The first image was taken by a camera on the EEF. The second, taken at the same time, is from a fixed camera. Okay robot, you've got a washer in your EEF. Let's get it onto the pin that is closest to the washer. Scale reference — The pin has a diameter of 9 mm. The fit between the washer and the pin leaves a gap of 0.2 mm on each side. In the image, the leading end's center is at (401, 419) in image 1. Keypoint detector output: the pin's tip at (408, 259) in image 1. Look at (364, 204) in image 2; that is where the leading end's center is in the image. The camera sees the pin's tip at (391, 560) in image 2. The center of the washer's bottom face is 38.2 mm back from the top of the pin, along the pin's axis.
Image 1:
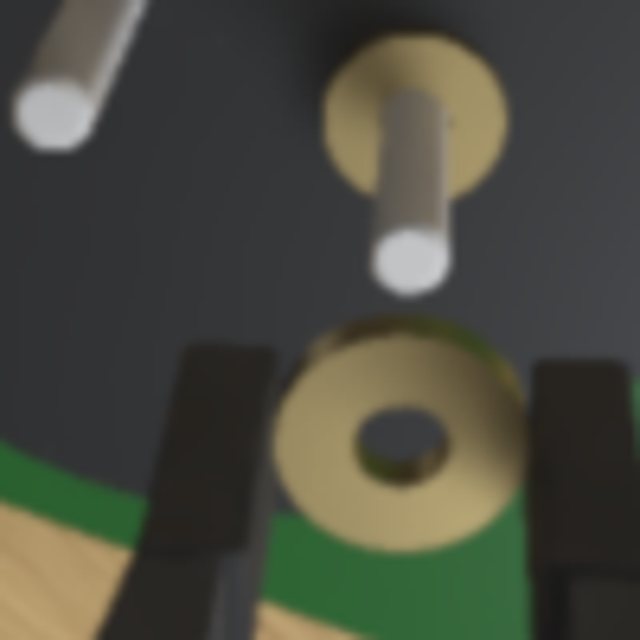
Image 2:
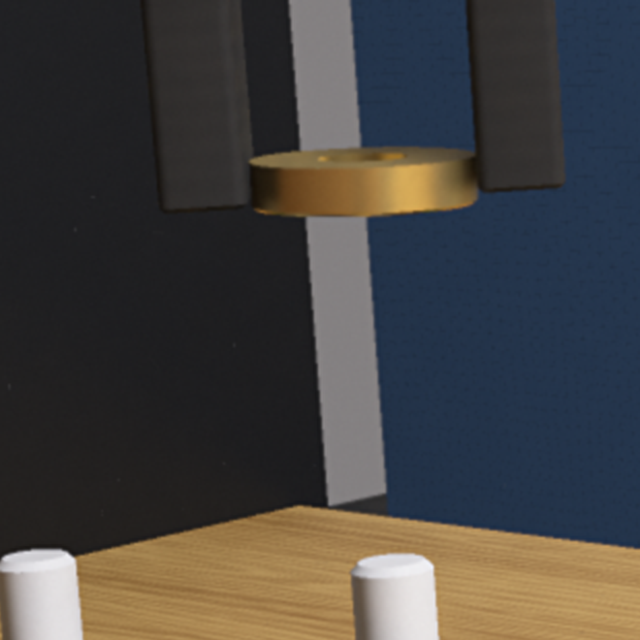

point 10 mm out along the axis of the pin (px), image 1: (407, 300)
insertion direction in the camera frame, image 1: [0.08, -0.49, 0.87]
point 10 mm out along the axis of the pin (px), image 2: (384, 469)
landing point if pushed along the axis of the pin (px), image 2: (390, 558)
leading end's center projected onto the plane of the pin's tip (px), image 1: (408, 247)

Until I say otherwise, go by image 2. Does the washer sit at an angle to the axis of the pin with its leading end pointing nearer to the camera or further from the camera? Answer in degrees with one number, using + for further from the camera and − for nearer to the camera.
+1

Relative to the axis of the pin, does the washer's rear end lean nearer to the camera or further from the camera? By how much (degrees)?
1° nearer

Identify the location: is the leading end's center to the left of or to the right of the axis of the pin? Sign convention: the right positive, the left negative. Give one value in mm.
0.0

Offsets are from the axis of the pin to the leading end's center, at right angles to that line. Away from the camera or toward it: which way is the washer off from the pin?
away

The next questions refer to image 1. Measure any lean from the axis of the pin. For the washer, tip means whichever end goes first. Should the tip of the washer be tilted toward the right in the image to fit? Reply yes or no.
yes
